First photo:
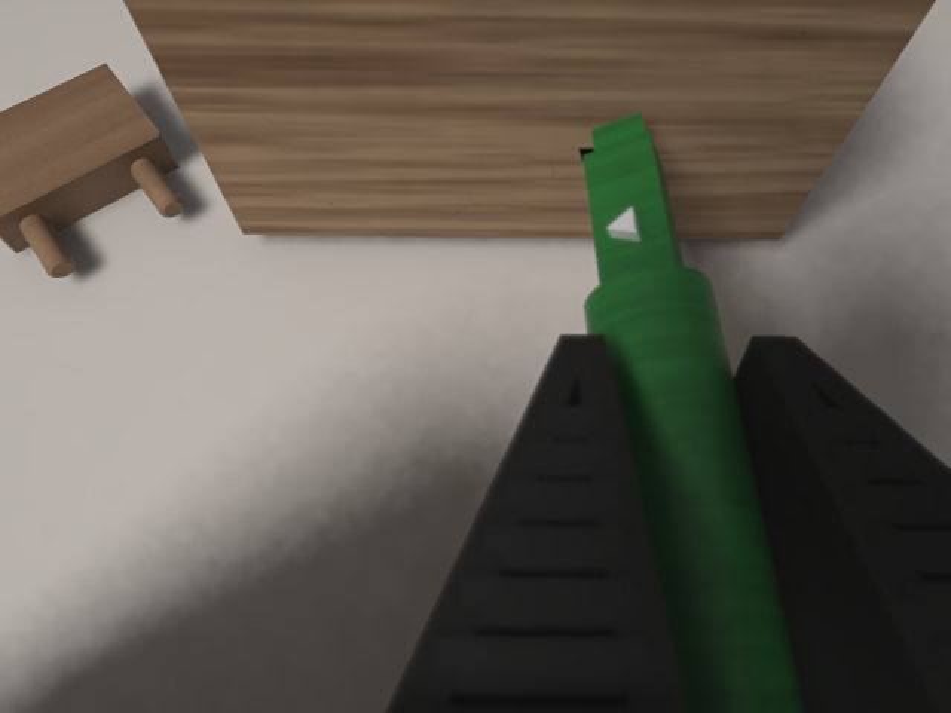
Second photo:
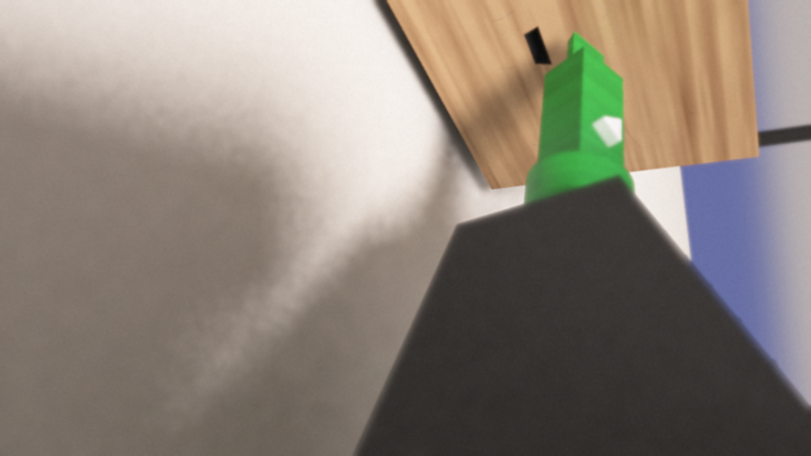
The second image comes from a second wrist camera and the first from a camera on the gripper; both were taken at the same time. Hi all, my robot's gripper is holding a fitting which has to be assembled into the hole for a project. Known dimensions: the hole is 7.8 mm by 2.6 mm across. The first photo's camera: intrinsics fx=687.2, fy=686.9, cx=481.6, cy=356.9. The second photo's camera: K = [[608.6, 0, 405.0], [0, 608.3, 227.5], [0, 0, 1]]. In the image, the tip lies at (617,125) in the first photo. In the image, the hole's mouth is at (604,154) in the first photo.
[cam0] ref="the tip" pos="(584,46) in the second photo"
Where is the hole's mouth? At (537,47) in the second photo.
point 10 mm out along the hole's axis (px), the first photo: (609,211)
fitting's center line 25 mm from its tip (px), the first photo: (644,285)
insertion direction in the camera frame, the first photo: [0.01, -0.90, 0.44]
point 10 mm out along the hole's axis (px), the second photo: (529,90)
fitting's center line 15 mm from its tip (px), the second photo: (582,118)
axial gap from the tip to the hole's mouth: 1.9 mm
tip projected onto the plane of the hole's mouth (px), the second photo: (585,38)
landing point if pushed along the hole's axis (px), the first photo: (616,114)
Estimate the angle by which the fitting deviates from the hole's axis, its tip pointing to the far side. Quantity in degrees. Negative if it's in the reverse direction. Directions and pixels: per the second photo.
-1
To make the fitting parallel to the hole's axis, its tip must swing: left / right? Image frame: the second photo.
right
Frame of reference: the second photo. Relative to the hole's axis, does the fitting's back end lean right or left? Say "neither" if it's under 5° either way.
neither
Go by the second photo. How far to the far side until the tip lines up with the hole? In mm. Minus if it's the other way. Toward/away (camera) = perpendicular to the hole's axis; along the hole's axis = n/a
2.4
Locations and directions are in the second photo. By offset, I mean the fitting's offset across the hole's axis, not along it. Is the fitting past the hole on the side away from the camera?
No
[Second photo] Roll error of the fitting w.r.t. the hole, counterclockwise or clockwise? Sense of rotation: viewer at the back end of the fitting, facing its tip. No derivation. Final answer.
counterclockwise
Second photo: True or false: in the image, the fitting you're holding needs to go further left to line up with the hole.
True
